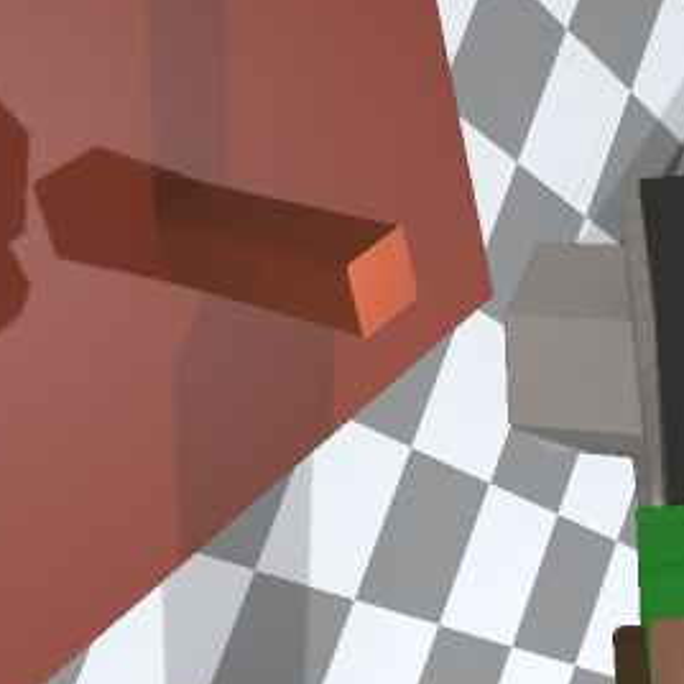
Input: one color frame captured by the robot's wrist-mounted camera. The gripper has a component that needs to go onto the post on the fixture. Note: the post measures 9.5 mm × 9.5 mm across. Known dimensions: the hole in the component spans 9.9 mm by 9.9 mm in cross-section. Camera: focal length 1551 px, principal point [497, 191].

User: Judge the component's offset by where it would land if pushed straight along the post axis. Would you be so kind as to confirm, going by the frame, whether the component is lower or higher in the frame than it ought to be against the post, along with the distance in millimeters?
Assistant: Lower, 2 mm
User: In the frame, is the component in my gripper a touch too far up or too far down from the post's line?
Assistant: down
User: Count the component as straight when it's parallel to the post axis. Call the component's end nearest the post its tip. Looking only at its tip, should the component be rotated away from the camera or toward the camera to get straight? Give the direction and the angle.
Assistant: Away from the camera, 11°
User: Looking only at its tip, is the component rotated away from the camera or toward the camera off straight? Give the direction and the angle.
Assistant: Toward the camera, 11°
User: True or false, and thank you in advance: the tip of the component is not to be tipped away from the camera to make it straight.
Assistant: False
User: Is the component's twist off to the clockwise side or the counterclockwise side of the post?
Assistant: counterclockwise
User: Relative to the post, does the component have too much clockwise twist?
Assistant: No.
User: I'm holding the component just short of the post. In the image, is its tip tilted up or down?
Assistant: Down
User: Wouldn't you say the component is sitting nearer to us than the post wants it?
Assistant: Yes
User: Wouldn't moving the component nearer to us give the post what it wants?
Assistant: No
